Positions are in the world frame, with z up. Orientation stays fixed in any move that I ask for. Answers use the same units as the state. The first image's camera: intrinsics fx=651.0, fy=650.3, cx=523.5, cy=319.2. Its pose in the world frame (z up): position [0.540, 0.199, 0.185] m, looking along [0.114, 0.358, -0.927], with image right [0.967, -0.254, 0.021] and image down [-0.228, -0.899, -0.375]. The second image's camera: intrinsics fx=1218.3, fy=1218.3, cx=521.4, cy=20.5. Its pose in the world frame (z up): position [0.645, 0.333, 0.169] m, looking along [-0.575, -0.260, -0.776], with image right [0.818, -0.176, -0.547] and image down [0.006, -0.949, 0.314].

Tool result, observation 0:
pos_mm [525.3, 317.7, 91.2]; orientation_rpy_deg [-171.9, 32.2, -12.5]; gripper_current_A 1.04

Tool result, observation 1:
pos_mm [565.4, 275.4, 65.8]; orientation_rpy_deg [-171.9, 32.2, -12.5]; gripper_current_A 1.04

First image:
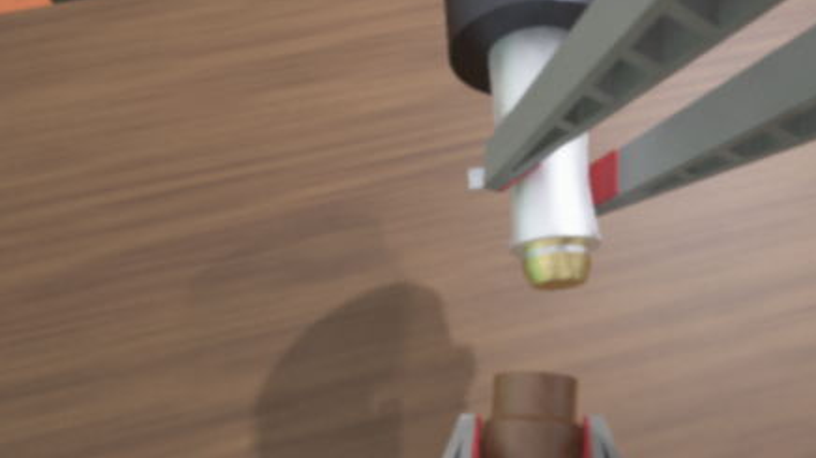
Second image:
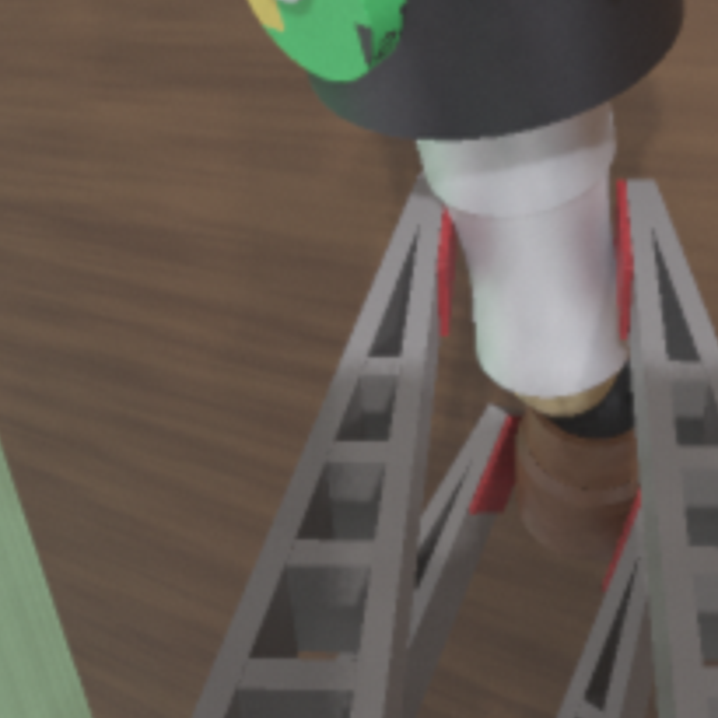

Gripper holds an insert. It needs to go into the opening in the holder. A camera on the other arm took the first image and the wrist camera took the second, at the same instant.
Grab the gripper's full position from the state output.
[565.4, 275.4, 65.8]

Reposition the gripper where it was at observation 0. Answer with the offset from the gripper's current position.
[-40.1, 42.3, 25.4]

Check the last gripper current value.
1.04 A
